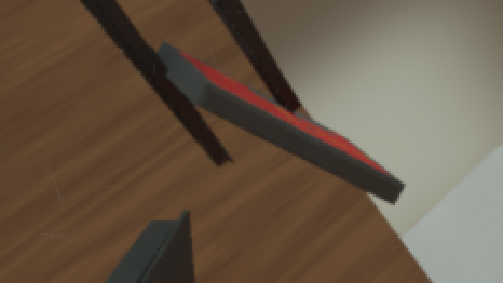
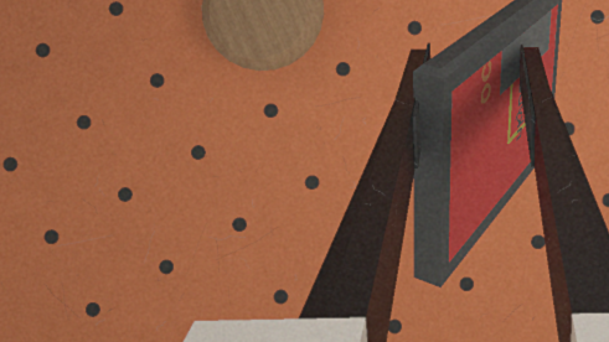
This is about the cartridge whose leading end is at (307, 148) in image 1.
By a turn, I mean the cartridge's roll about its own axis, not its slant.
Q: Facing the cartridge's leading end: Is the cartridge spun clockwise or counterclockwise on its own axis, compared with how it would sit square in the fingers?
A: counterclockwise
